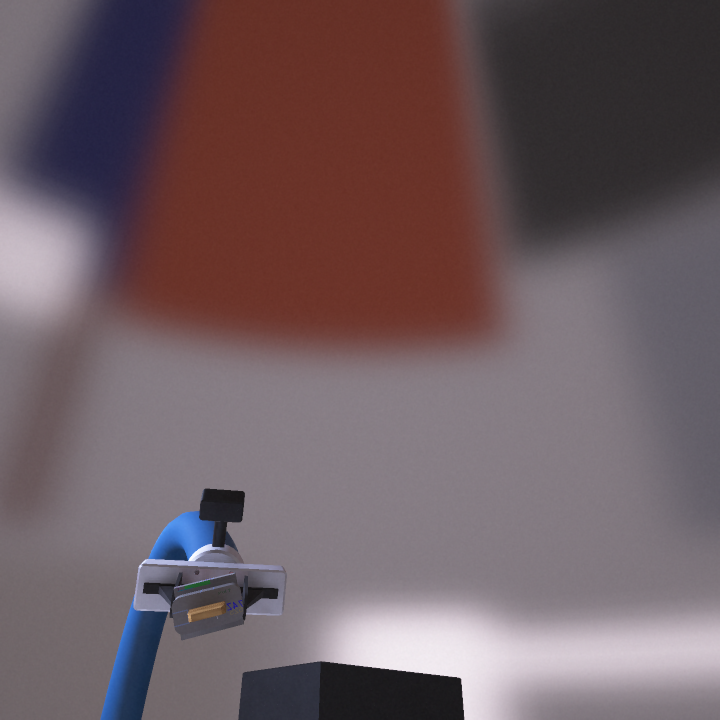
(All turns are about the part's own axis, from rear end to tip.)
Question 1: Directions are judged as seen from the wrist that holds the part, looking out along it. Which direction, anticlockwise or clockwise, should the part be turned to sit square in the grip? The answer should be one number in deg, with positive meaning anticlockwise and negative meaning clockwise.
16.2

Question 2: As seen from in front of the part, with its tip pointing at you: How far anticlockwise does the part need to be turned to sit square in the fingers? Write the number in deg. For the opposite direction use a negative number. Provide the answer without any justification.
-16.2

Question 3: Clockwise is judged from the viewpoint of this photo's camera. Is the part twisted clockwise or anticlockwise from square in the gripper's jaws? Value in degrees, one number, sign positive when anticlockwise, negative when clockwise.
16.2

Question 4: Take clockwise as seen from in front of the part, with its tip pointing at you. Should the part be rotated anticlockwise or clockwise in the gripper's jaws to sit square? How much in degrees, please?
clockwise, 16.2°
